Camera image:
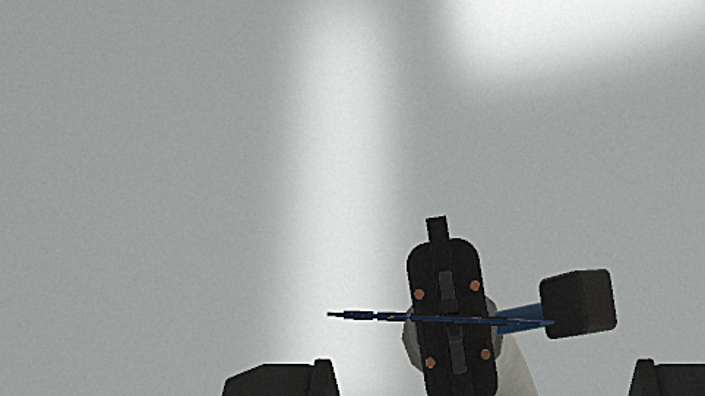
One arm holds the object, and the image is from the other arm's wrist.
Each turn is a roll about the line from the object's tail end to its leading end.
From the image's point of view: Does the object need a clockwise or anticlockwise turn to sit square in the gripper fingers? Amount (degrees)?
anticlockwise, 12°

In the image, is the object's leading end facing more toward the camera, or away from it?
toward

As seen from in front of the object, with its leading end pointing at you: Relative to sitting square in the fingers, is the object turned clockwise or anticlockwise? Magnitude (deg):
clockwise, 12°
